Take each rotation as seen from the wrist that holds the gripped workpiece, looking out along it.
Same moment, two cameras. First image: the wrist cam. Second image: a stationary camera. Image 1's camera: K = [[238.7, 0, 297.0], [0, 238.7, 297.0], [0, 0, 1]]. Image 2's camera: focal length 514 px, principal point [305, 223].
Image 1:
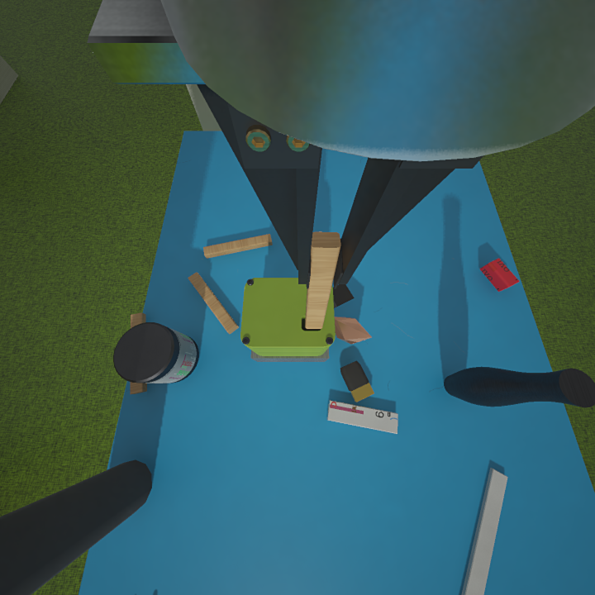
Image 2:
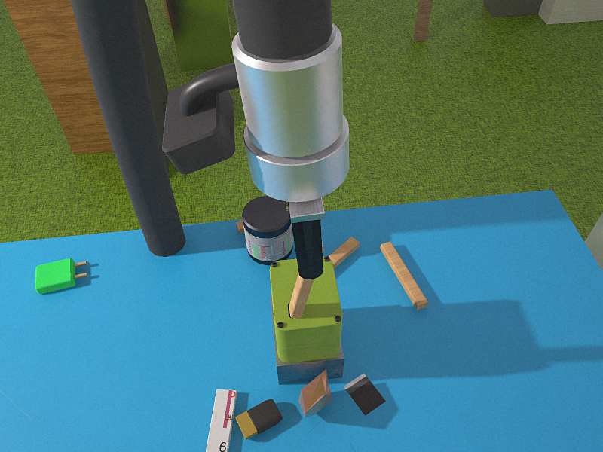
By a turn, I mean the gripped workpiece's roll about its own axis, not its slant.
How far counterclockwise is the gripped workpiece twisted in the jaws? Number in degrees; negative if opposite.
0
